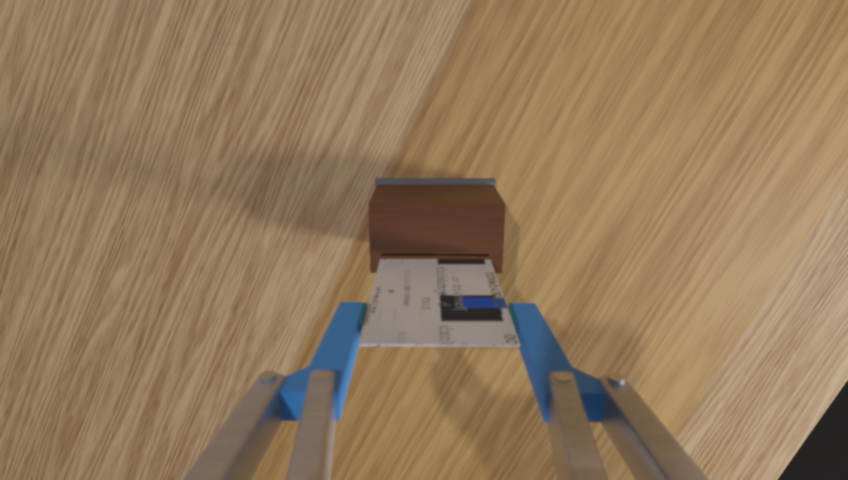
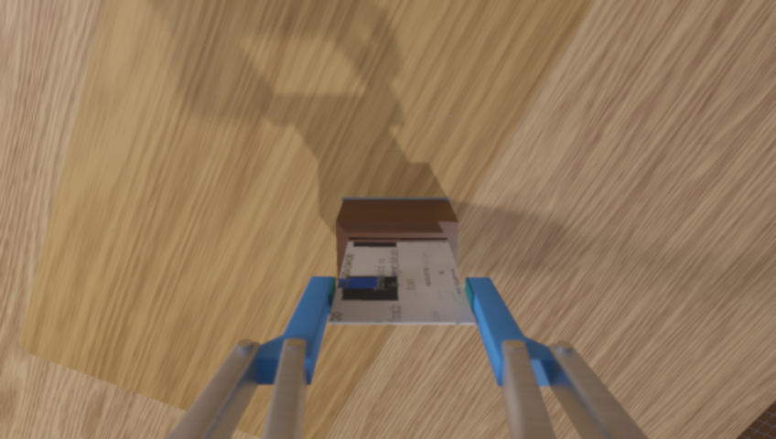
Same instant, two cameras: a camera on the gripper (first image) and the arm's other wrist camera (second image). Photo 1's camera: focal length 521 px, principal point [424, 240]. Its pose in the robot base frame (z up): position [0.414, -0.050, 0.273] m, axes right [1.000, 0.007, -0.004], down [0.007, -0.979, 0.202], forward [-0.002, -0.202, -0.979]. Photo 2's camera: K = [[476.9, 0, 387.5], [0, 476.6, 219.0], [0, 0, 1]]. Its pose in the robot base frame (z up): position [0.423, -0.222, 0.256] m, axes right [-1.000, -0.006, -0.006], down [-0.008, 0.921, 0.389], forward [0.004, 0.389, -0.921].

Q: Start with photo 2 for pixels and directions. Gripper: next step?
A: It's lined up and straight, so guide it straight in.

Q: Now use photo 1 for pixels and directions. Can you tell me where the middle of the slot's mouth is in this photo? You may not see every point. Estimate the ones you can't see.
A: [435, 254]

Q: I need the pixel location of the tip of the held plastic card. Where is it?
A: [435, 259]

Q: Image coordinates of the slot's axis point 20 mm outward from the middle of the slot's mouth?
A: [435, 268]

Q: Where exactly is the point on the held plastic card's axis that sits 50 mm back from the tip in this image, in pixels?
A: [437, 301]

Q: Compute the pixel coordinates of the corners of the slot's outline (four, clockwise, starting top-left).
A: [383, 253], [487, 253], [486, 256], [383, 255]

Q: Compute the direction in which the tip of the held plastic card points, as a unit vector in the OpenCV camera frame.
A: [0.01, -0.30, 0.95]

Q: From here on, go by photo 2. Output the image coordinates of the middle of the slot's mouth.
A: [398, 238]

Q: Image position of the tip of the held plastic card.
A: [398, 242]

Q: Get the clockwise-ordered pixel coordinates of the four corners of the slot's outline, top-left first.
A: [350, 237], [445, 237], [445, 240], [350, 239]

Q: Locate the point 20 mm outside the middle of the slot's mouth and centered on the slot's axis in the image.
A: [398, 251]

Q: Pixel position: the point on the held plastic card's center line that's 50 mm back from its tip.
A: [400, 282]

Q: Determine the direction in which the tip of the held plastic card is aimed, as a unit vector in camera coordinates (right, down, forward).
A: [0.01, -0.30, 0.95]

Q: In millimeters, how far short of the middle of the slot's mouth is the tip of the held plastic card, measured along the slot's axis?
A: 7.0 mm

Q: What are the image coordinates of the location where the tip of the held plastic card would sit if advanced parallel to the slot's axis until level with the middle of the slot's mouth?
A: [398, 238]

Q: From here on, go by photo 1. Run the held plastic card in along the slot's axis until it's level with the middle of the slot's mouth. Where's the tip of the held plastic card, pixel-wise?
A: [435, 255]
